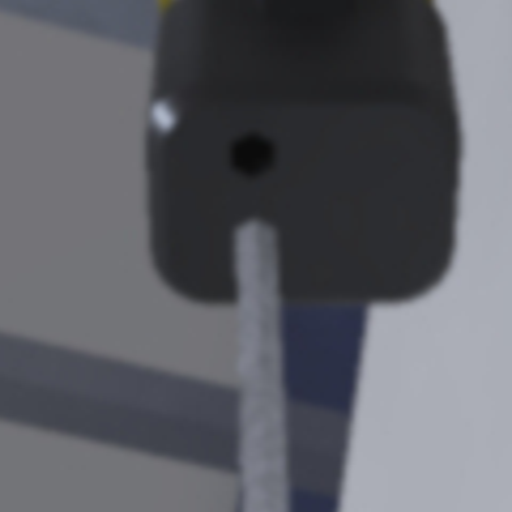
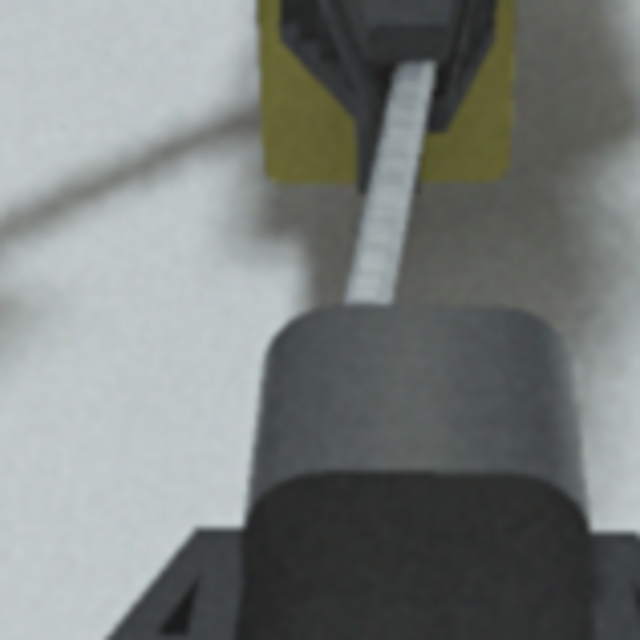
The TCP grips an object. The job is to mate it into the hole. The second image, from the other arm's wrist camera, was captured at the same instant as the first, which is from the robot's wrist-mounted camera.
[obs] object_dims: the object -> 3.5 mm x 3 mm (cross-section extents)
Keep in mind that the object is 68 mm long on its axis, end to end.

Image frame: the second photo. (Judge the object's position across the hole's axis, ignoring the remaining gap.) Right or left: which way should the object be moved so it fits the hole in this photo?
left

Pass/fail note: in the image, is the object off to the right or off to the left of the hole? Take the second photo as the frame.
Off to the right

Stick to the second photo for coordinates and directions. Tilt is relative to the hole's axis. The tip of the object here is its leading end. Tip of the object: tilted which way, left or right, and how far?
4.4° to the left
